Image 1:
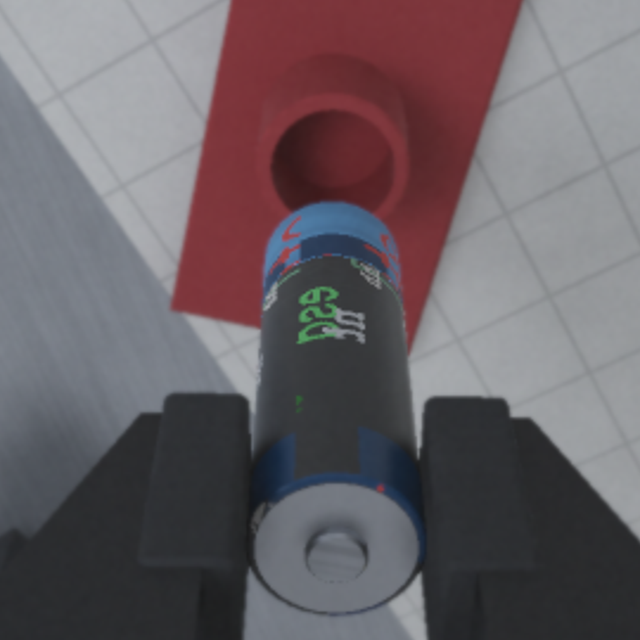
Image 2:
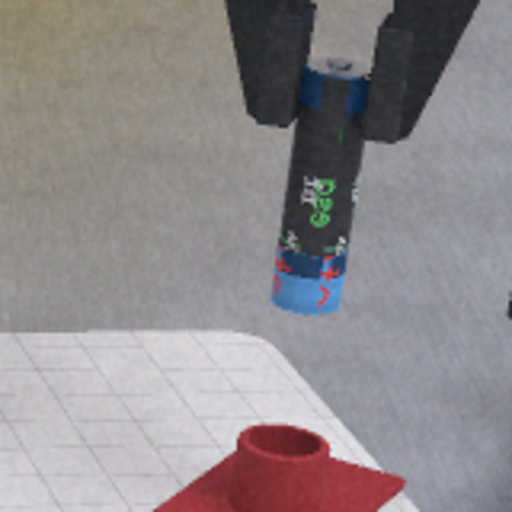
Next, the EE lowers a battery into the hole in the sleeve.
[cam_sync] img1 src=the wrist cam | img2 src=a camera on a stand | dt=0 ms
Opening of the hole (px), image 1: [332, 169]
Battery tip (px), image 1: [331, 262]
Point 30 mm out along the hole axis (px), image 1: [332, 280]
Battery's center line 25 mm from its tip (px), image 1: [333, 383]
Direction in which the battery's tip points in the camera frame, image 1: [-0.01, -0.59, 0.81]
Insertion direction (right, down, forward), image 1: [0.00, -0.60, 0.80]
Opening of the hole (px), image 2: [284, 441]
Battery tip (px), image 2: [304, 303]
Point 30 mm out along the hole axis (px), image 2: [305, 309]
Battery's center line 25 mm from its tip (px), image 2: [321, 187]
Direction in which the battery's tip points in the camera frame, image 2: [-0.04, 0.88, 0.48]
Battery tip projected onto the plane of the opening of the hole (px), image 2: [281, 446]
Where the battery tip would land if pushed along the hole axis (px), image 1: [332, 144]
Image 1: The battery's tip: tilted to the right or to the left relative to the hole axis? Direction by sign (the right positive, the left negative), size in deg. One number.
-1
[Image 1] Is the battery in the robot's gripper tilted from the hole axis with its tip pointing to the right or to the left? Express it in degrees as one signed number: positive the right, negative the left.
-1
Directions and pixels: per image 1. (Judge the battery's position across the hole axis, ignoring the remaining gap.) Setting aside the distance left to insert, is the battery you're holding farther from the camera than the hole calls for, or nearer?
Nearer
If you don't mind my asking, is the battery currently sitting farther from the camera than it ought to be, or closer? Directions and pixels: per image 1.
closer
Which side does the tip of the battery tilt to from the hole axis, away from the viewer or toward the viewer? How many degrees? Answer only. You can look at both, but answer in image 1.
Away, 1 deg
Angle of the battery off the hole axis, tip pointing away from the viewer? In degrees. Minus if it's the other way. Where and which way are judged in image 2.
0
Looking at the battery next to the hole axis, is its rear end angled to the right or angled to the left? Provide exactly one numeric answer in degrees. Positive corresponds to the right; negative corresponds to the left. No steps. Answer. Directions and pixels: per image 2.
-1
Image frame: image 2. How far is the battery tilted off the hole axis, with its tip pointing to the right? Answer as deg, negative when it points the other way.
+1
